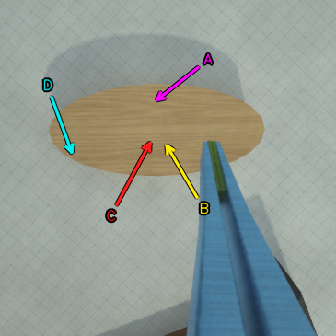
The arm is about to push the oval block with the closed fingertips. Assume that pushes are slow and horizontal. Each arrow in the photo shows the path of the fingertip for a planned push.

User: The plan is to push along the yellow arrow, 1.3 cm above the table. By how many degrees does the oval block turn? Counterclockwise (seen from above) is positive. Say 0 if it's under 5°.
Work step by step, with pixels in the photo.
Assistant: The push goes from (196, 197) to (166, 145).
In the photo, it goes mostly up.
The center of mass is at (157, 128).
The push's line passes through the center of mass.
Pushing up, through the center of mass, slides it with almost no turn.
Answer: 0
